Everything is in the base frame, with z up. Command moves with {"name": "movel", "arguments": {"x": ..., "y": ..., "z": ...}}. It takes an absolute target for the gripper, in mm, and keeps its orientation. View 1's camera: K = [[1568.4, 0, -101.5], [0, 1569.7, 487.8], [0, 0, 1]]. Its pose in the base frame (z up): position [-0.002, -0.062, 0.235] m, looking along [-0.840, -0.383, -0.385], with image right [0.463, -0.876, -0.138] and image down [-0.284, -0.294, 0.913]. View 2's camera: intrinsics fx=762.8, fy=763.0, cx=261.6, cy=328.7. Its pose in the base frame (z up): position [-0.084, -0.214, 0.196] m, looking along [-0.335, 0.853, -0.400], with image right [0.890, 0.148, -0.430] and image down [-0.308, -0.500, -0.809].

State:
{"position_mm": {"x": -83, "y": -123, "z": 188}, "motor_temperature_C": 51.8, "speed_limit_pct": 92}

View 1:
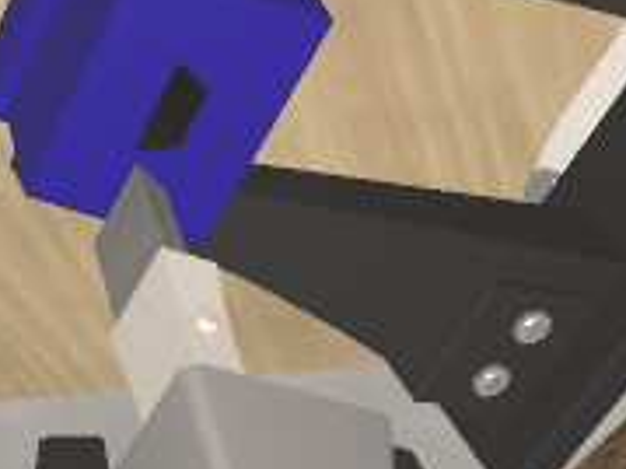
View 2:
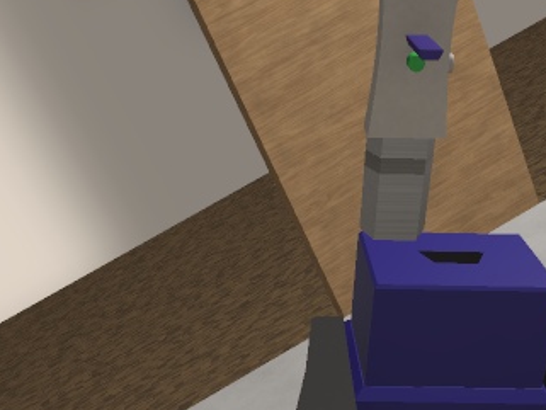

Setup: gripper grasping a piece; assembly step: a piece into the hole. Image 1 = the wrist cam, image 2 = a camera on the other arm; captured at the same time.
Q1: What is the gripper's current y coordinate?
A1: -123

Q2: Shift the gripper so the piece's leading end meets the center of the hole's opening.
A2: {"name": "movel", "arguments": {"x": -77, "y": -122, "z": 182}}
